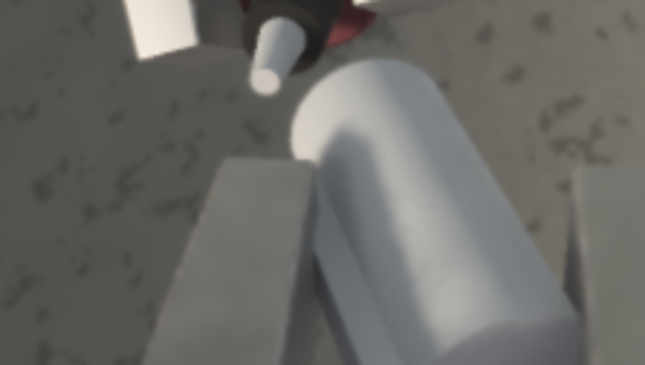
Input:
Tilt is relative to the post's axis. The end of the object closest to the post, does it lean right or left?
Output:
It leans left.
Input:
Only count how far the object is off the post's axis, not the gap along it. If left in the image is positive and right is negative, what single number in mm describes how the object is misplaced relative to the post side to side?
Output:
-9.3 mm
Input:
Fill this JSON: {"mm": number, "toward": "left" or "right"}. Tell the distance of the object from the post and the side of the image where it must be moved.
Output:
{"mm": 9.3, "toward": "left"}
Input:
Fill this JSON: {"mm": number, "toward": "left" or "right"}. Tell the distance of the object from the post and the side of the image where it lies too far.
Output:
{"mm": 9.3, "toward": "right"}
